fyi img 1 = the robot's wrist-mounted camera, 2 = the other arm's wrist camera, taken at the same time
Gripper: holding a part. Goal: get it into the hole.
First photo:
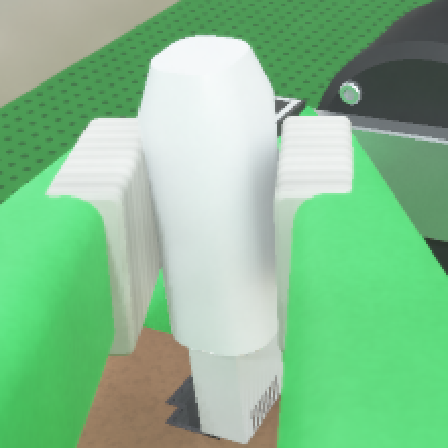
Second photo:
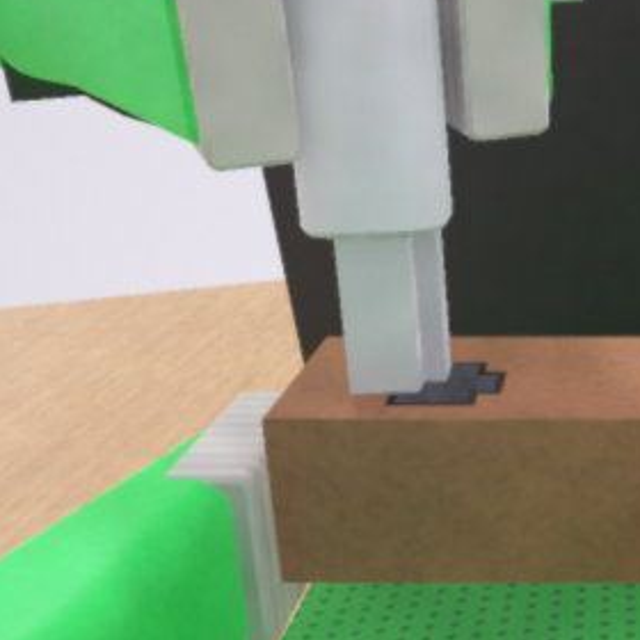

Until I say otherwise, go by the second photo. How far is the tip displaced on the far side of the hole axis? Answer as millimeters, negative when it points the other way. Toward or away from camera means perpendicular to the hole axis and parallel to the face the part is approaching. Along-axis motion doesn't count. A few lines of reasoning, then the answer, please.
The second photo: tip at (393, 377), hole at (438, 382)
The first photo: tip at (244, 410), hole at (218, 399)
Let g be the gap along the axis, d the offset away from the second photo's camera, and s the offset to the right in the second photo
s ≈ -4.4 mm
In the second photo it looks 0.8 mm out along the axis: 0.95 g + 0.32 d + 0.01 s = 0.8
In the first photo it looks -1.9 mm out along the axis: 0.77 g - 0.57 d + 0.28 s = -1.9
Solving: g = 0.3 mm, d = 1.6 mm
Final answer: 1.6

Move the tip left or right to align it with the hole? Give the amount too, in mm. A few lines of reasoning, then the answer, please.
Tip at (393, 377), hole at (438, 382)
Gap along the axis ≈ 0.3 mm
Pushed straight in, it lands at (393, 380)
Its miss has a component of 44.8 px left
Scale that way ≈ 10.22 px/mm
Offset = 44.8 / 10.22 = 4.4 mm
Final answer: Right, 4.4 mm

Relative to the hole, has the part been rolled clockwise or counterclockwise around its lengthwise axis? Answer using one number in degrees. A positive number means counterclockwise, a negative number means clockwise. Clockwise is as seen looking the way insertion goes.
3

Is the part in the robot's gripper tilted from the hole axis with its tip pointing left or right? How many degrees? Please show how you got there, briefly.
Tip at (393, 377)
30 mm back along its center line: (363, 56)
If it were straight, that would be at (368, 56)
The difference has a component of 4.9 px left
At about 11.38 px/mm, that's 4.9 / 11.38 = 0.4 mm
Its rear end leans asin(0.4 / 30) = 1° that way, so its tip points right
Final answer: Right, 1°
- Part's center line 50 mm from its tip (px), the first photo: (201, 65)
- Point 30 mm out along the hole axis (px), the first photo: (191, 208)
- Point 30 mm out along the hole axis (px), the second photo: (418, 61)
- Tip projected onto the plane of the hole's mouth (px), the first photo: (244, 412)
